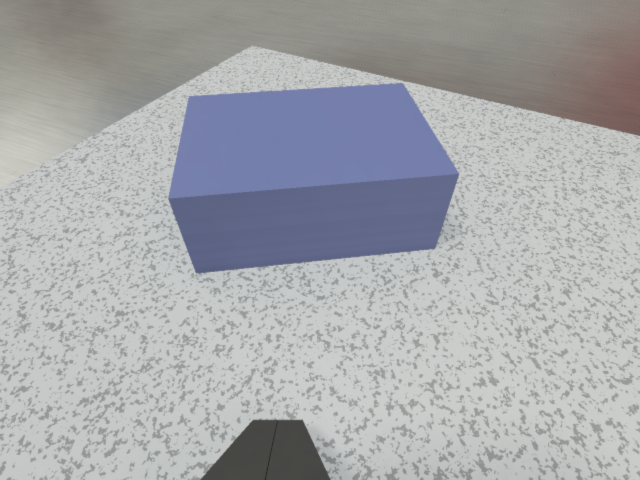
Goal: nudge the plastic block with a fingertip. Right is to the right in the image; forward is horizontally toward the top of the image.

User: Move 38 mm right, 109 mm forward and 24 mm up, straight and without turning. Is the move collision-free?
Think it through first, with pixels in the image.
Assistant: Path of the gripper's tip: [278, 430] to [389, 116]
Height above the table: 7 mm to 31 mm
After 66 mm, a finger hits the plastic block at [338, 213].
Answer: No
